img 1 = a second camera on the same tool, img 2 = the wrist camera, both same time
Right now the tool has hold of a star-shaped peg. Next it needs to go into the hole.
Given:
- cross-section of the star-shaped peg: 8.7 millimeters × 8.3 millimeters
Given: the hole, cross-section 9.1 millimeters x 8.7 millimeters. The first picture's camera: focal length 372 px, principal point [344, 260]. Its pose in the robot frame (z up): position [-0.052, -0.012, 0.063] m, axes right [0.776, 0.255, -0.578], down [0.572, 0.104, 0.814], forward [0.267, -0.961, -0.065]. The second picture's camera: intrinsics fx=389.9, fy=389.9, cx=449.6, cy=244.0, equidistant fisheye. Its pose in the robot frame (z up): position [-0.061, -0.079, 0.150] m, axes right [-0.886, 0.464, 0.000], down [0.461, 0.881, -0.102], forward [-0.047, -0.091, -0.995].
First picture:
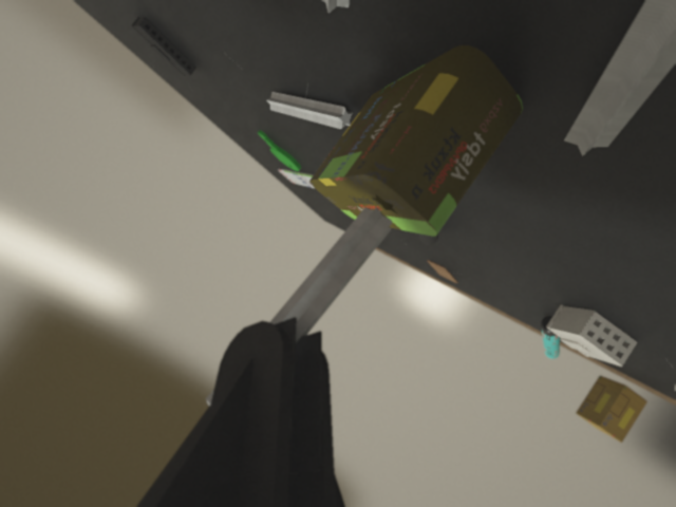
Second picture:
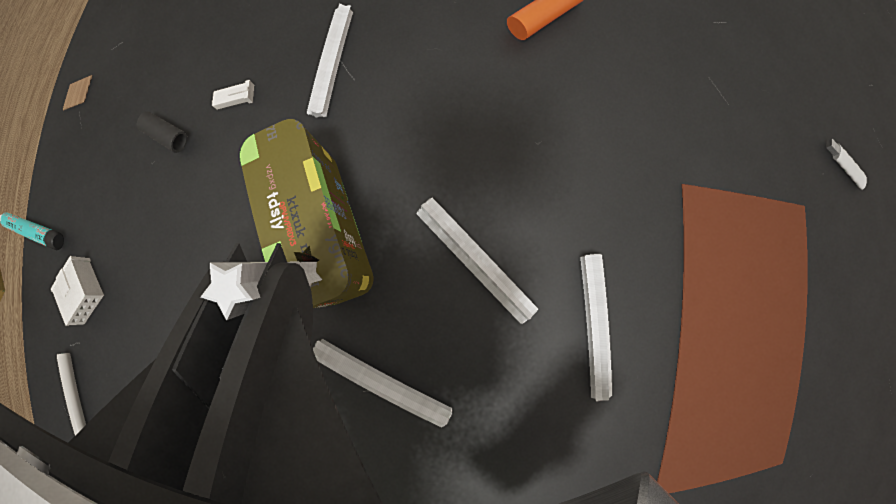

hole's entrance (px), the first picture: [384, 204]
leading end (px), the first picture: [380, 216]
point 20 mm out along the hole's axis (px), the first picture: [340, 266]
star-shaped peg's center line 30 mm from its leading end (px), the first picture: [303, 311]
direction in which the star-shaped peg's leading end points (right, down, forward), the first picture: [0.62, -0.76, 0.21]
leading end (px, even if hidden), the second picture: [308, 274]
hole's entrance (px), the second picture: [305, 260]
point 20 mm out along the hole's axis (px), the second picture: [277, 255]
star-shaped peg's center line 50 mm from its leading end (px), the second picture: [244, 285]
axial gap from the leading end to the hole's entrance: 4.3 mm
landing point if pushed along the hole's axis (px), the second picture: [313, 275]
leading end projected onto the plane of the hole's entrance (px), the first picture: [390, 202]

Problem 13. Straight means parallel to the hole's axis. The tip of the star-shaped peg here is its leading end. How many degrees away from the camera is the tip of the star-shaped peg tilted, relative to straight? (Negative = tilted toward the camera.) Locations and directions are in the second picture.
9°

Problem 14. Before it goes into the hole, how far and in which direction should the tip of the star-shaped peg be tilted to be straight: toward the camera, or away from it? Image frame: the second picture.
9° toward the camera

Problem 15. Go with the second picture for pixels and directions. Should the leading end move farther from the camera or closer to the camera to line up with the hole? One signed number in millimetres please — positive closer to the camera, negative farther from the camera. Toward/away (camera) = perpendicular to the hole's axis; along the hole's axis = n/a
-3.1

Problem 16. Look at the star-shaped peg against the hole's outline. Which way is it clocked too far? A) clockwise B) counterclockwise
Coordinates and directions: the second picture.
A

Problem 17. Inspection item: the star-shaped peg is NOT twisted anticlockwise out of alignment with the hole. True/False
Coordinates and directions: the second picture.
True

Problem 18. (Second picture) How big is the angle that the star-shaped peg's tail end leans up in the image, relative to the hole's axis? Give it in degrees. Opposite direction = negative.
-3

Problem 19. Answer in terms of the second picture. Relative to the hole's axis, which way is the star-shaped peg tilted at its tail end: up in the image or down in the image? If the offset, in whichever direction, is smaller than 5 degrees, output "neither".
neither

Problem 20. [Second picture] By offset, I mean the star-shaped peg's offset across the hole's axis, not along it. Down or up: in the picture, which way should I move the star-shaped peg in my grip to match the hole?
up

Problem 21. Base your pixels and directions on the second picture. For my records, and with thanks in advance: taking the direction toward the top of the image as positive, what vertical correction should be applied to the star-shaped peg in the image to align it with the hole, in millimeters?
+4.0 mm
